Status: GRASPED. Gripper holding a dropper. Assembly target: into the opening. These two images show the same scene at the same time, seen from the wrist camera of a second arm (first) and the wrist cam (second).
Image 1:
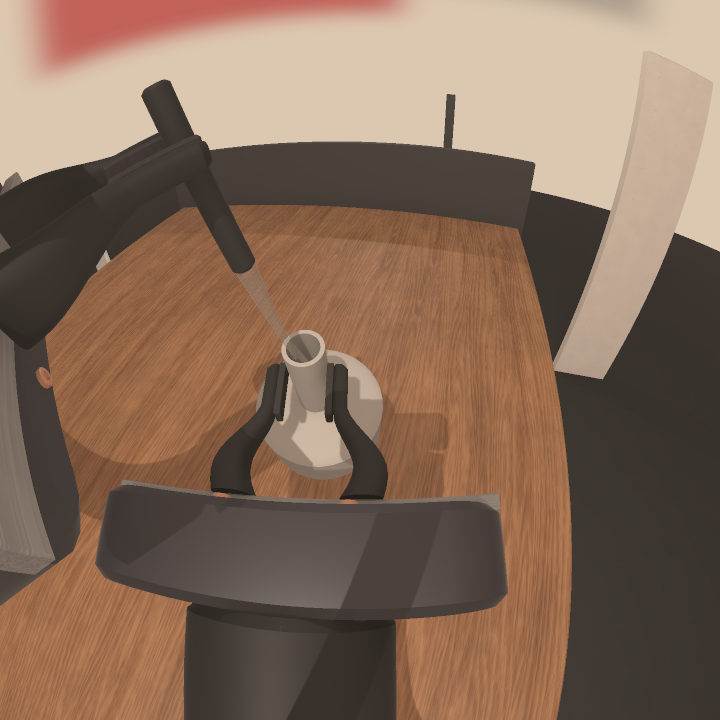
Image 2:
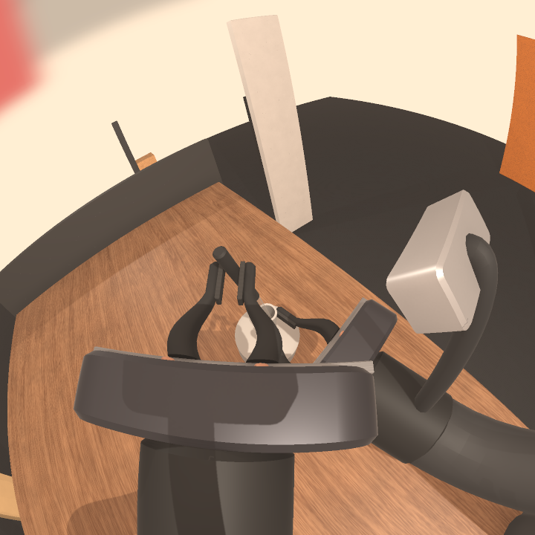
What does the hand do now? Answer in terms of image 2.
Swing the dropper's back end 15° right and 4° away from the camera, pivoting on its tip. Move the dropper 2.8 mm left and 4.8 mm away from the camera. Then slide it straight in.
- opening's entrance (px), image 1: (303, 347)
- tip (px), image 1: (295, 358)
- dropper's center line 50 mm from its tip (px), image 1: (228, 236)
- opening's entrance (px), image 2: (266, 312)
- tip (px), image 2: (270, 317)
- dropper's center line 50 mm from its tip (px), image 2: (249, 290)
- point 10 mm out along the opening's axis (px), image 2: (266, 306)
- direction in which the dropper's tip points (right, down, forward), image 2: [0.27, 0.48, 0.83]
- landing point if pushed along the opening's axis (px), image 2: (270, 318)
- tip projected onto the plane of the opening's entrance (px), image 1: (296, 360)
